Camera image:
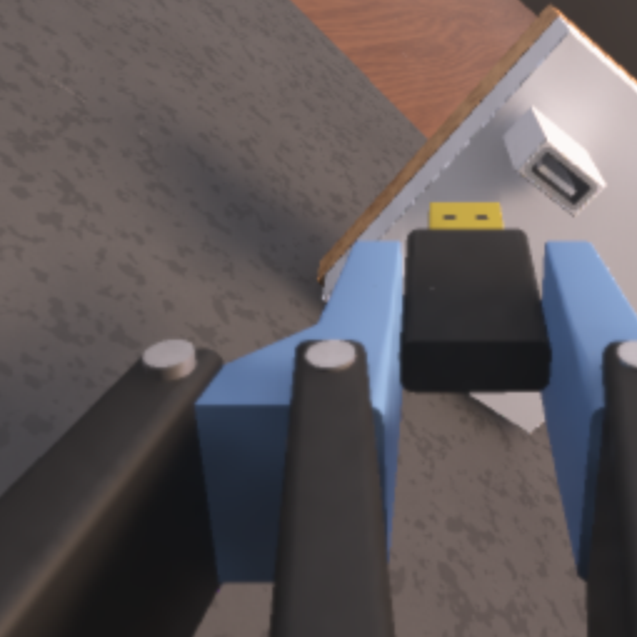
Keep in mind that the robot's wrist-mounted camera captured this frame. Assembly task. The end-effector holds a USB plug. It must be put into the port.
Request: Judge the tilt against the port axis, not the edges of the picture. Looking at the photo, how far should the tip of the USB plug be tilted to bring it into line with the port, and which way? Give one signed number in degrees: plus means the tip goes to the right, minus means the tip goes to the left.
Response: -3°

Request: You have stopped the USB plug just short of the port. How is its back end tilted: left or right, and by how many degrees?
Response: Left, 3°

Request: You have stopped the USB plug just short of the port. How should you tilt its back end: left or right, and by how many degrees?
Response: Right, 3°

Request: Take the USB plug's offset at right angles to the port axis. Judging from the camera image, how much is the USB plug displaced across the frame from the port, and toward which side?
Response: 19 mm toward the left

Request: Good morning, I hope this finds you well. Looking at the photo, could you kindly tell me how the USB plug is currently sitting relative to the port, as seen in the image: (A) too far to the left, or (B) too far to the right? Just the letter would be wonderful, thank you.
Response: A

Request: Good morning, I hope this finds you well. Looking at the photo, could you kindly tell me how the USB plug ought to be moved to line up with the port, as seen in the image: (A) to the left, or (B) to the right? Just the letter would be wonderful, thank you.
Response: B

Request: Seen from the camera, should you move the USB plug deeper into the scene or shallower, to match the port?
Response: Deeper

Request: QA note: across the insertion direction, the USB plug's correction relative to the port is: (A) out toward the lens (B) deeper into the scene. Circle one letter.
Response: B

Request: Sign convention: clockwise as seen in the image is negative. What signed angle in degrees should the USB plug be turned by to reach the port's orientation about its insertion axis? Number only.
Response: -40

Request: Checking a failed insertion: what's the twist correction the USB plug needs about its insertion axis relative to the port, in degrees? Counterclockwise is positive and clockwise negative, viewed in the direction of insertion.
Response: -40°

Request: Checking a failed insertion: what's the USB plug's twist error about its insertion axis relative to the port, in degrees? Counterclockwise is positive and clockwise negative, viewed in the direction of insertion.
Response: 40°
